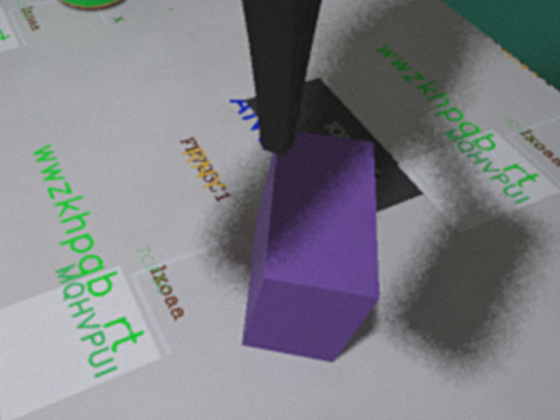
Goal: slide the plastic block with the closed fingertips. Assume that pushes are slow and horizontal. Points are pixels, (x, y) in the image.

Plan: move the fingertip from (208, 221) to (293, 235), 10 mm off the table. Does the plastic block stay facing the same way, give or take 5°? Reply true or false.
false

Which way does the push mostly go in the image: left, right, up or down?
right
